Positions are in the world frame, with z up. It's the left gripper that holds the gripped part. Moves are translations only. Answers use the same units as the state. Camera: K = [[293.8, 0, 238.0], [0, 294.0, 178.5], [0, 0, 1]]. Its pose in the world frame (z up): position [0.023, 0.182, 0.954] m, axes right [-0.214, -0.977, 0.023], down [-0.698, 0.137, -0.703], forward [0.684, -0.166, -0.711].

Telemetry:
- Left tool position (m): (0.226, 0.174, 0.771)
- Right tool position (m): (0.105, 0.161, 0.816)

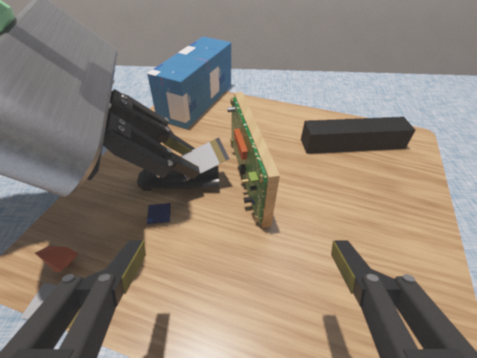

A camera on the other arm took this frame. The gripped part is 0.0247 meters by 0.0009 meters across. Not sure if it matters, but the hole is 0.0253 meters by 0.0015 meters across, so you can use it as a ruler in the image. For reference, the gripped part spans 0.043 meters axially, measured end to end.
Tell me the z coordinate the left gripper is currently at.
0.771 m
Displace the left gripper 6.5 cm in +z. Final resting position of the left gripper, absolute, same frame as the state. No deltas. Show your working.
Now at (0.226, 0.174, 0.771)
Move by (0.000, 0.000, 0.065)
x: 0.226 + 0.000 = 0.226
y: 0.174 + 0.000 = 0.174
z: 0.771 + 0.065 = 0.836
Final answer: (0.226, 0.174, 0.836)
